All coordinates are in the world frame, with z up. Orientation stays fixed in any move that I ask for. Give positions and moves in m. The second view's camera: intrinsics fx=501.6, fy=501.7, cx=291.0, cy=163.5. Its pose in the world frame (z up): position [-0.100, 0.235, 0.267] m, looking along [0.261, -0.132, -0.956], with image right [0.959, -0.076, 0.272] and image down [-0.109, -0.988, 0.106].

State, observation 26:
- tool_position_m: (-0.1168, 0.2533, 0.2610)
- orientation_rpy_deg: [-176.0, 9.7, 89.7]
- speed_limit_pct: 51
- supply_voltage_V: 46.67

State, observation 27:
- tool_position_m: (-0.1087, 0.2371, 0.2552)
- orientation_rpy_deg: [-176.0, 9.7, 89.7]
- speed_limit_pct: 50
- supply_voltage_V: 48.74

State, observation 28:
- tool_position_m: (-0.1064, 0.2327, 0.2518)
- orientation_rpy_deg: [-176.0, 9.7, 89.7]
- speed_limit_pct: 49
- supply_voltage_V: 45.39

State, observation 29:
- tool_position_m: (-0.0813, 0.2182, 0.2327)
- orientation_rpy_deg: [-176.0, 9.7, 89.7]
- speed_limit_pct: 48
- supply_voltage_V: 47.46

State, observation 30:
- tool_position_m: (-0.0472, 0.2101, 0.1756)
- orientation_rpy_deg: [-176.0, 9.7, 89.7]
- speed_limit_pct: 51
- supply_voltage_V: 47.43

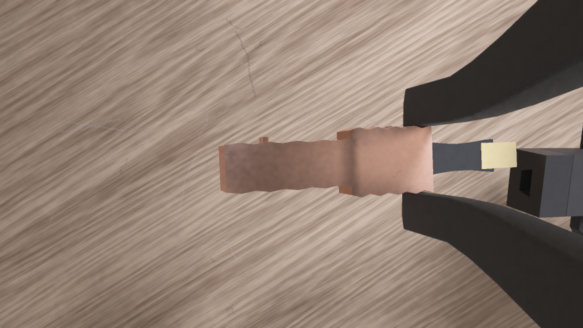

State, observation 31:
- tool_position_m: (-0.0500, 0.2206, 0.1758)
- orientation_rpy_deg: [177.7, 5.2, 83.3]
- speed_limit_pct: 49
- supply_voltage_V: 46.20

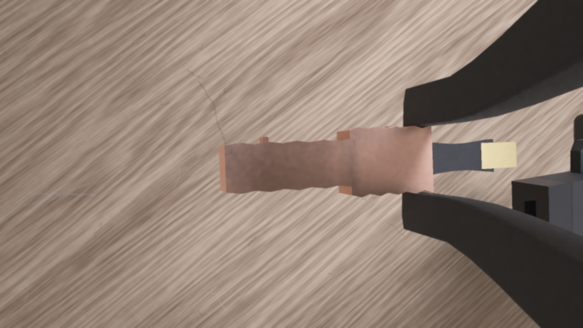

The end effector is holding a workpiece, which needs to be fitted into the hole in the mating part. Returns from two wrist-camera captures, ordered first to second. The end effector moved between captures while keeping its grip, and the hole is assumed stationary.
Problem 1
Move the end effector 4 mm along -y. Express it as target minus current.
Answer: (0.0000, -0.0040, 0.0000)
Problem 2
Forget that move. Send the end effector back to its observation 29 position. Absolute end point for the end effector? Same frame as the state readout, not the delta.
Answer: (-0.0813, 0.2182, 0.2327)
